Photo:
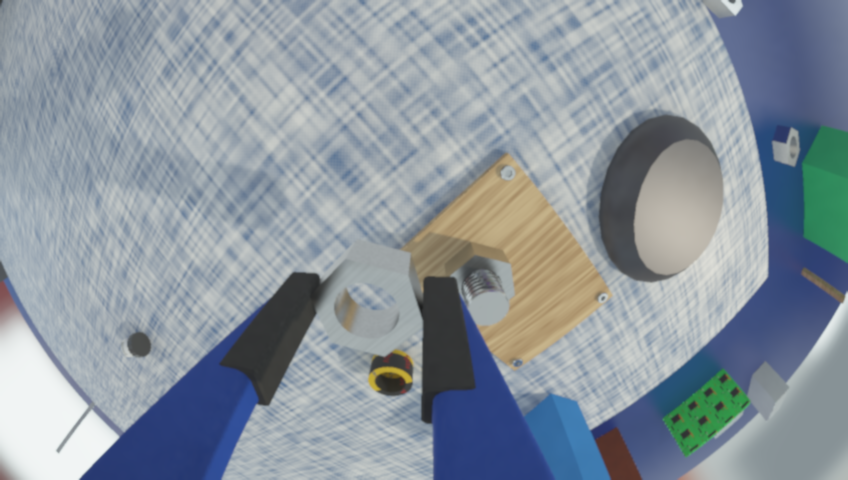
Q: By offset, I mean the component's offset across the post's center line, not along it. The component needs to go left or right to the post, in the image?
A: Right

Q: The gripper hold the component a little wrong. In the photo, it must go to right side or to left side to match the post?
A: Right side

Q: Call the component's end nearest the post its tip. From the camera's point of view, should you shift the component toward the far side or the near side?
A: The far side
